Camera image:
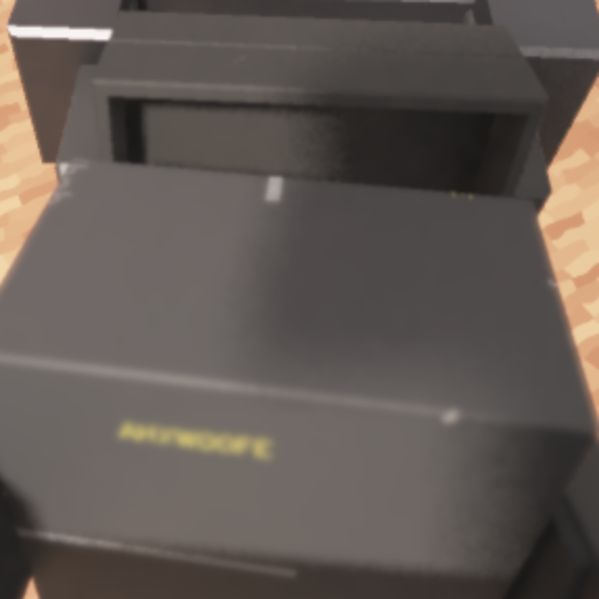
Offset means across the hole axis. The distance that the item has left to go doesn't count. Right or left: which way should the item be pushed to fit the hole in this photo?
It should be pushed to the right.
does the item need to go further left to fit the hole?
no
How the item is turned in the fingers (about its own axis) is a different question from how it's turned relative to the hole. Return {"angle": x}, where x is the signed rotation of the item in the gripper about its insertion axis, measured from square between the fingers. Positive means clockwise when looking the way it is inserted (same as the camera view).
{"angle": 3}
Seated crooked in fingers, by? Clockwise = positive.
+3°
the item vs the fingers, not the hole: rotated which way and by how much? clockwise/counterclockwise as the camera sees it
clockwise, 3°
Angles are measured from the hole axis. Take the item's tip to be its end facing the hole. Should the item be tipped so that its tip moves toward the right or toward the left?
Its tip should move toward the left.
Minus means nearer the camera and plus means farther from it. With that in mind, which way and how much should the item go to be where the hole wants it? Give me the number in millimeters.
-0.9 mm
